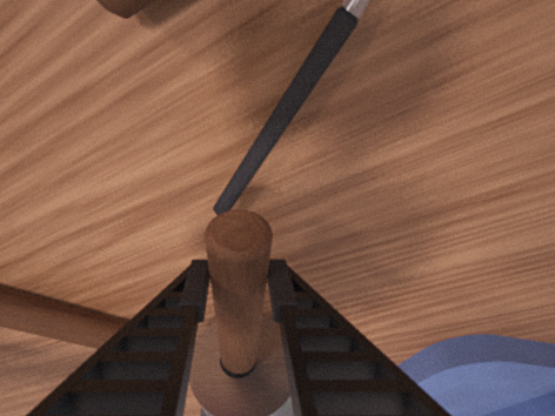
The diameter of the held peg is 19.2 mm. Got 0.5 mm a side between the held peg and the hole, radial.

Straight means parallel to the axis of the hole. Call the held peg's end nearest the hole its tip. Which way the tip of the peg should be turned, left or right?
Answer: It should be turned to the right.

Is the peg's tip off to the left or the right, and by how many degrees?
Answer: The left, 5°

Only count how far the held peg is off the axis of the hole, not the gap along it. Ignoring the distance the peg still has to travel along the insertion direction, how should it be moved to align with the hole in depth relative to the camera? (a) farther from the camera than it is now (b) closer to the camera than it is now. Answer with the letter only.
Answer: b

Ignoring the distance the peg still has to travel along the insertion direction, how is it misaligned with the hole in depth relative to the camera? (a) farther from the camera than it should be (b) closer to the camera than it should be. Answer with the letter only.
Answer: a

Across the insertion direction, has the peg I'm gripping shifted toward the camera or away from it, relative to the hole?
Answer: It has shifted away from the camera.

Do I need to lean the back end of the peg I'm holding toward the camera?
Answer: No.
